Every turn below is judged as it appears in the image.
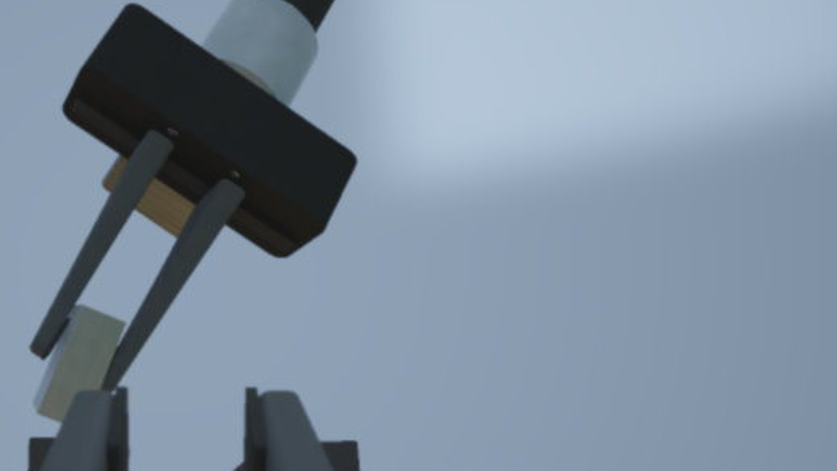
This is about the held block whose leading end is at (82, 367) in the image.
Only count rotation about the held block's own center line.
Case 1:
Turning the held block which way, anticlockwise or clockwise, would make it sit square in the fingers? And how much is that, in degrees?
10° clockwise
